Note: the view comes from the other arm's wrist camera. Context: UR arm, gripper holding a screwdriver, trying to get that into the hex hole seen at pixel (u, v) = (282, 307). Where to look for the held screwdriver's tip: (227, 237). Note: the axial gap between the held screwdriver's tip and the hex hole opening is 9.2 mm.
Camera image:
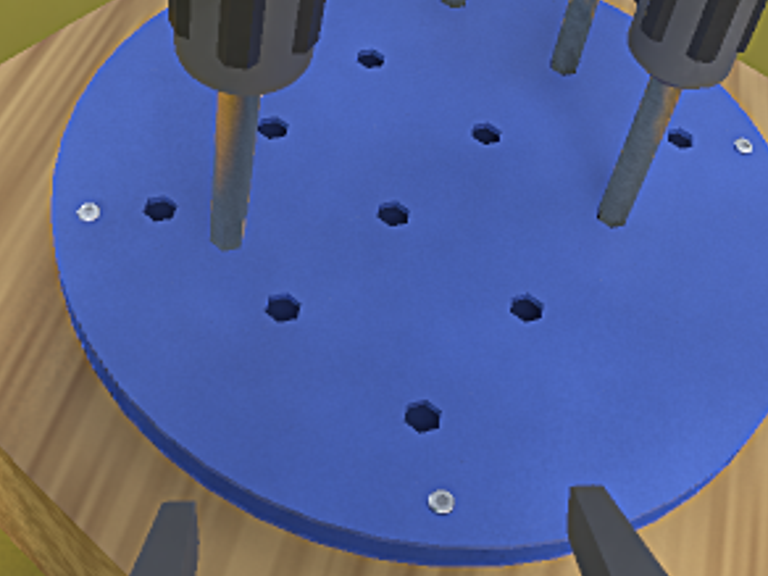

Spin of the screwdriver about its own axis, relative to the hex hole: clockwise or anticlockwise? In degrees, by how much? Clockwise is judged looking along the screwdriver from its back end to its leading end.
0°
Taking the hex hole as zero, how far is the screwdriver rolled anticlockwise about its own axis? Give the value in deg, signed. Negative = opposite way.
0
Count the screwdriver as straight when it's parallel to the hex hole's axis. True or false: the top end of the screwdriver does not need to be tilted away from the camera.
False
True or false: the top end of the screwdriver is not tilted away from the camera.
True
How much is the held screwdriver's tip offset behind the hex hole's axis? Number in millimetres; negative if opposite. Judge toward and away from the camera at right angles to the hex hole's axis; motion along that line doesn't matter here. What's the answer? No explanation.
8
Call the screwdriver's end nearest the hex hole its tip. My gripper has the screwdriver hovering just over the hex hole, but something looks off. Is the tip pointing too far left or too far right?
Too far left.
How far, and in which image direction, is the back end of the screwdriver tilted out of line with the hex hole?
2° to the right
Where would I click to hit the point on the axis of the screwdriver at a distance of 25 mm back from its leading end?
(233, 159)
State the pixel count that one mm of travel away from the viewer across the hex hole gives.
4.4
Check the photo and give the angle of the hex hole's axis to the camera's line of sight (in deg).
35
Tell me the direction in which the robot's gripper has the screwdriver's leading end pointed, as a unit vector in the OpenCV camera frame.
[-0.15, 0.61, 0.78]
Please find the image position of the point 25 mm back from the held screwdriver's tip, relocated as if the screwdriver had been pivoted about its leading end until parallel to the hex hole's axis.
(229, 143)
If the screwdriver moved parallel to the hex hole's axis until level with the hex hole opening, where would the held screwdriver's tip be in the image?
(226, 268)
